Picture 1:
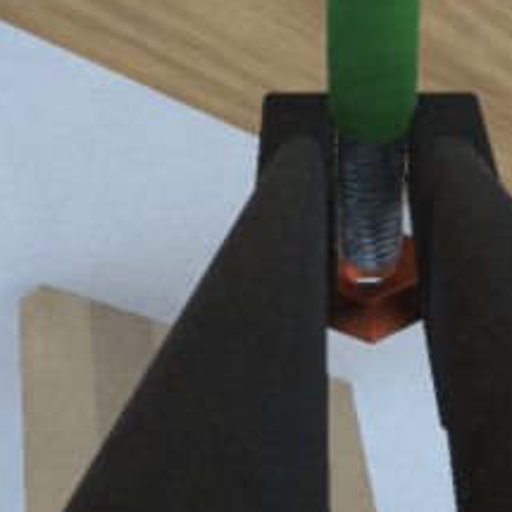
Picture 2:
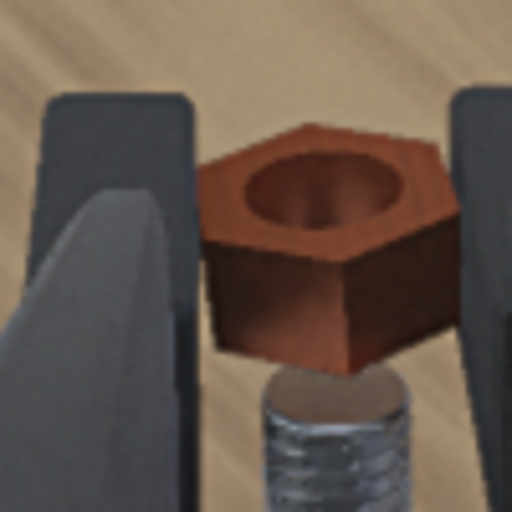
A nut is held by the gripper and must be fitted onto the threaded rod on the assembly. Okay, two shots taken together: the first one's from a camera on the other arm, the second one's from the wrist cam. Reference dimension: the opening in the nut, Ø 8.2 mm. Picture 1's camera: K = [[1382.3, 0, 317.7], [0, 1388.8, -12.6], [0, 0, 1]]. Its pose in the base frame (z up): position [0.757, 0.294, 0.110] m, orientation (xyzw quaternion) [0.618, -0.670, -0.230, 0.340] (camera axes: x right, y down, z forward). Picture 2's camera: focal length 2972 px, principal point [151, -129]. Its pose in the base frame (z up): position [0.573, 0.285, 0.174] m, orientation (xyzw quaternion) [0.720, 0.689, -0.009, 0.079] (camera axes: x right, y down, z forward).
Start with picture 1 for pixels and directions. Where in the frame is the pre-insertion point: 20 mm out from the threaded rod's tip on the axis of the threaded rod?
[367, 363]
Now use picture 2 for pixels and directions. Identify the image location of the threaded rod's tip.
[336, 389]
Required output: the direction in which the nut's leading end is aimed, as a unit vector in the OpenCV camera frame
[0.09, 0.92, 0.38]
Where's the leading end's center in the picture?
[331, 304]
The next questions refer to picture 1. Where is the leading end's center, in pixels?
[367, 259]
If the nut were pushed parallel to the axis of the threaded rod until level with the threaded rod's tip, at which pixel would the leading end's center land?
[367, 235]
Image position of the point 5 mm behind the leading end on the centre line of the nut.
[369, 289]
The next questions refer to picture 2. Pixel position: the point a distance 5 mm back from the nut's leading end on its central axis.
[325, 220]
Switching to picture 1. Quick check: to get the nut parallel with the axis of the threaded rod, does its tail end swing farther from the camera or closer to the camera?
farther
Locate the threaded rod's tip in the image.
[369, 248]
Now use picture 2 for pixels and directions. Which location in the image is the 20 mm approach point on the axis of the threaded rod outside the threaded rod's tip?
[329, 31]
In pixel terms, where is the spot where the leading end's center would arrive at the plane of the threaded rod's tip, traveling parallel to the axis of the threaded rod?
[333, 369]
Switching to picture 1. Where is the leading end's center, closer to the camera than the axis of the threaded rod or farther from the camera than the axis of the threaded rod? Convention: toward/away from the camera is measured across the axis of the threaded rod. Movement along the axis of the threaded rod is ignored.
farther
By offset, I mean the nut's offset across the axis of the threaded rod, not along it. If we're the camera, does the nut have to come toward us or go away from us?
toward us
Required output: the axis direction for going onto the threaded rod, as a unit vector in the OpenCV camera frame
[-0.01, -0.84, -0.55]
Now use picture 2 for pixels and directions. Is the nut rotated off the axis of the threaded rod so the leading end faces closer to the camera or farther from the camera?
farther
